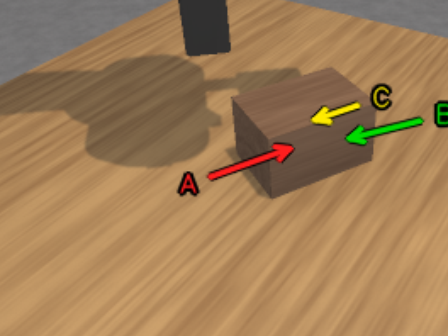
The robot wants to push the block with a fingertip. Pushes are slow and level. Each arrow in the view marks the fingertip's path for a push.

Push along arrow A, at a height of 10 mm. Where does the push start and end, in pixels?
From (210, 176) to (290, 148)

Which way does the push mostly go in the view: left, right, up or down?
right

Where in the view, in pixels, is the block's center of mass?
(303, 129)

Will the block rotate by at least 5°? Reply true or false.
false
